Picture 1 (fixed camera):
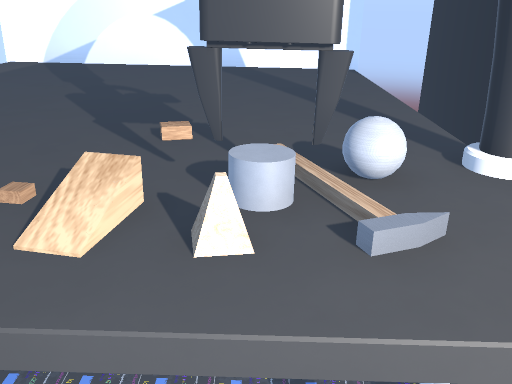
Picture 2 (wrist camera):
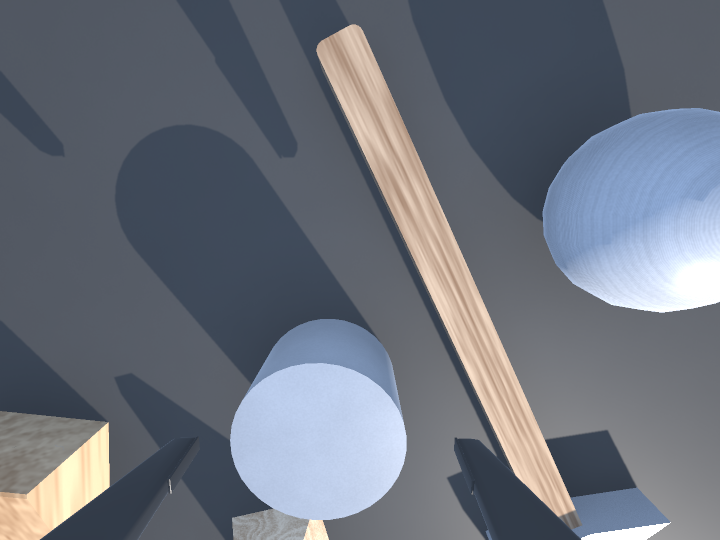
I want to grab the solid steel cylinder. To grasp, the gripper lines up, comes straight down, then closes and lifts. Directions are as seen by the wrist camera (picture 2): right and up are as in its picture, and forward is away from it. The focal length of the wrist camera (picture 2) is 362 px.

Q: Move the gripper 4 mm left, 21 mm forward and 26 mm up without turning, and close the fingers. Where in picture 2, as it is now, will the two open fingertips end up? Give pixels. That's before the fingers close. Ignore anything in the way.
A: (212, 348) and (428, 349)

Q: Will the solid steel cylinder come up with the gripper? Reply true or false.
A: false

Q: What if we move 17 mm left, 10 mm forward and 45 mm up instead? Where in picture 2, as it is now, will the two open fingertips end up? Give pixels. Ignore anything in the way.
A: (164, 302) and (400, 303)

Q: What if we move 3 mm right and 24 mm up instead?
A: (207, 368) and (462, 369)

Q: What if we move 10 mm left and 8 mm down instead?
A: (168, 467) and (422, 468)

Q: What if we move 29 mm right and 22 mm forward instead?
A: (298, 414) and (512, 415)

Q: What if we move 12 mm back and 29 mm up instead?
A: (181, 362) and (464, 363)

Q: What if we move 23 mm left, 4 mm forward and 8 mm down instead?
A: (138, 459) and (384, 460)

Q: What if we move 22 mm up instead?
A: (199, 375) and (454, 376)
